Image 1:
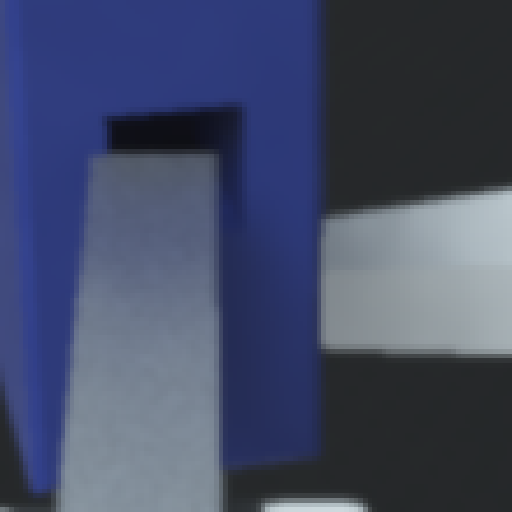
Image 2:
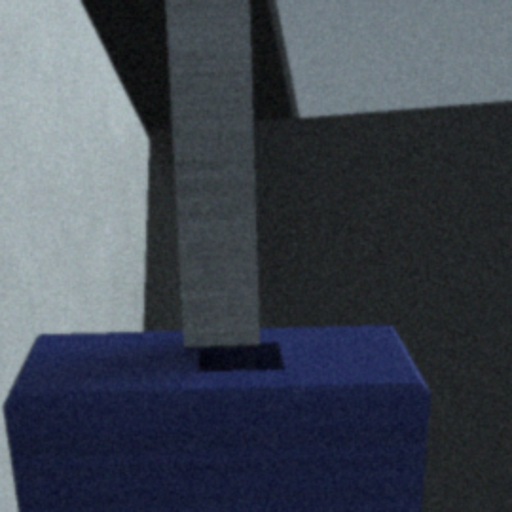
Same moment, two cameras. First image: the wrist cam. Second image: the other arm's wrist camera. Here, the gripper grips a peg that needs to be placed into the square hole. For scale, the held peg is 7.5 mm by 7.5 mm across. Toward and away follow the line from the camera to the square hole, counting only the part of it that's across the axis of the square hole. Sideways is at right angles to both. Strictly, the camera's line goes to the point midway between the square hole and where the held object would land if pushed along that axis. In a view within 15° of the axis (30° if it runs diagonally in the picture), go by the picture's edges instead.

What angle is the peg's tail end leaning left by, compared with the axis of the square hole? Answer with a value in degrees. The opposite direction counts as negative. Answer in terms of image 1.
11
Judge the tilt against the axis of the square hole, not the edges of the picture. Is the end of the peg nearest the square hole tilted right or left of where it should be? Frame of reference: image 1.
right
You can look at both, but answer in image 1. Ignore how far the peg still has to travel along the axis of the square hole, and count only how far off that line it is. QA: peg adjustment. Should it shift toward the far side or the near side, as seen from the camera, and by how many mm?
Near side, 1 mm
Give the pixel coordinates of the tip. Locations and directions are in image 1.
(154, 207)
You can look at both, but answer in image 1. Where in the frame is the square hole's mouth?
(176, 174)
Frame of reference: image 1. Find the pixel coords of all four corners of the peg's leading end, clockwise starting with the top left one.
(92, 152), (215, 152), (215, 261), (95, 262)
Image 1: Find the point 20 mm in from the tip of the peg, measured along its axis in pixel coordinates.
(148, 370)
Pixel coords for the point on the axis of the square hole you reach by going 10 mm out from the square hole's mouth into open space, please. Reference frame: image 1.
(210, 244)
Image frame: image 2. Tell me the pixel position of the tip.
(222, 343)
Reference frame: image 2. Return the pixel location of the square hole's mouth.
(239, 356)
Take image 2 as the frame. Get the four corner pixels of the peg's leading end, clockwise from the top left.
(186, 341), (257, 338), (259, 346), (184, 349)
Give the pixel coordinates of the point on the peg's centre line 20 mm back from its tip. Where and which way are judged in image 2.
(213, 134)
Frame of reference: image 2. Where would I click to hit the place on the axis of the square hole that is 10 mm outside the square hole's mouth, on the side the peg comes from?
(237, 257)
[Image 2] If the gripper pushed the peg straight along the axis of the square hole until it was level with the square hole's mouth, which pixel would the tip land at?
(222, 351)
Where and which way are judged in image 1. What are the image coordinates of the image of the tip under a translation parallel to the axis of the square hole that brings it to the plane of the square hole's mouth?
(152, 202)
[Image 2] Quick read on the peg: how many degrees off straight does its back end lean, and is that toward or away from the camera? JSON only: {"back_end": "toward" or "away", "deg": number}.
{"back_end": "away", "deg": 12}
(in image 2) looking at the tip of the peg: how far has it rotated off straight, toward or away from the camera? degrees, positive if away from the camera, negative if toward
-12°
